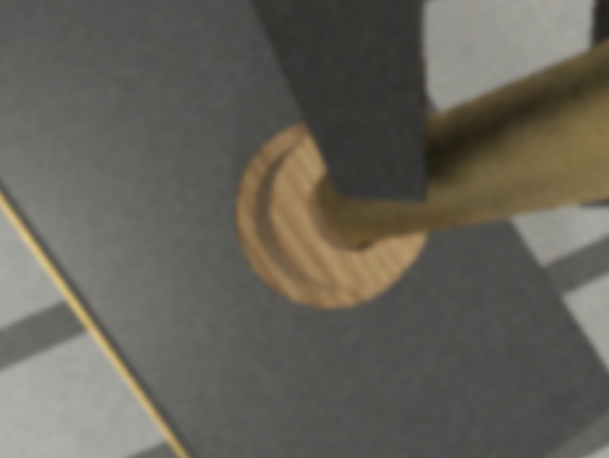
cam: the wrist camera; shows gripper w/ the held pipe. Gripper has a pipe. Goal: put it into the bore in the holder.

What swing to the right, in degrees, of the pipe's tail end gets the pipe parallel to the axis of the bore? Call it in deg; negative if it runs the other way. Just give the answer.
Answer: 0

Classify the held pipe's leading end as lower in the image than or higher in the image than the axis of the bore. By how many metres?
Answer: lower, 0.0001 m
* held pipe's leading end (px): [363, 196]
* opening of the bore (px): [351, 208]
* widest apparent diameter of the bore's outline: 88 px
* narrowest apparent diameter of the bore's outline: 85 px
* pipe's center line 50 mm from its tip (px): [474, 163]
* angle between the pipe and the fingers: 29 deg
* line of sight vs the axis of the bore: 11 deg
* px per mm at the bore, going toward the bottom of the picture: 8.7
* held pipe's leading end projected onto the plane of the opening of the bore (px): [322, 208]
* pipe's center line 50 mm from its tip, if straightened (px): [474, 162]
